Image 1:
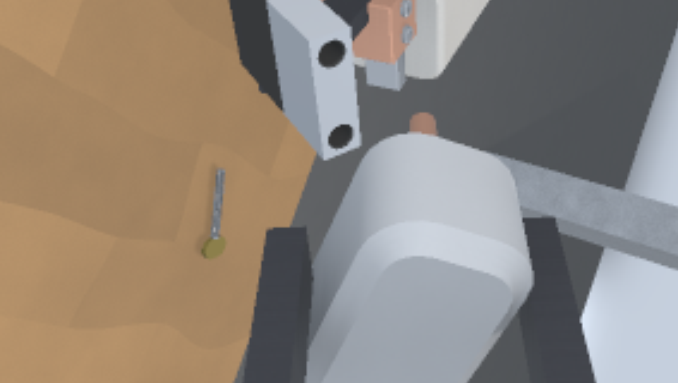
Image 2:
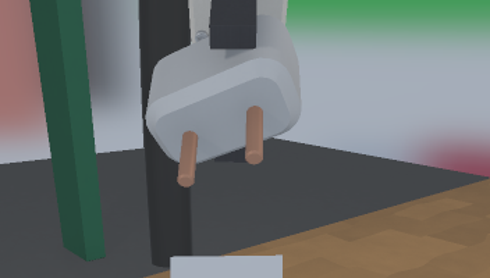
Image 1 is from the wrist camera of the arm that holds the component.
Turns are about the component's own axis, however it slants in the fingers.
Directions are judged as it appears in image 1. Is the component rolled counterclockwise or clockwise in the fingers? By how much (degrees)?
24° clockwise

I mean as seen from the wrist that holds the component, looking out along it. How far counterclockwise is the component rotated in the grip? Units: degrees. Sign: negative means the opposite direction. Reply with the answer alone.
-24
